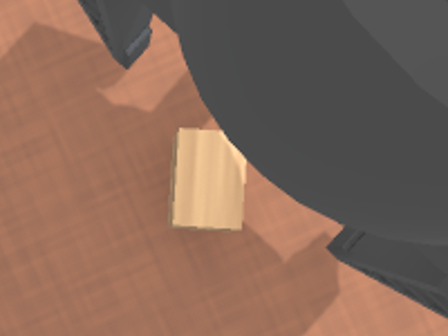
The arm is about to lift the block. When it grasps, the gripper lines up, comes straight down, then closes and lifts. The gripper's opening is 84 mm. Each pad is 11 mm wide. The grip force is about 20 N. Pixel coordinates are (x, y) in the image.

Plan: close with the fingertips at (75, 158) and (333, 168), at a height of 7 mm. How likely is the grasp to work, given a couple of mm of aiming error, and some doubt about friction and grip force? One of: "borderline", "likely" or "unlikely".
likely
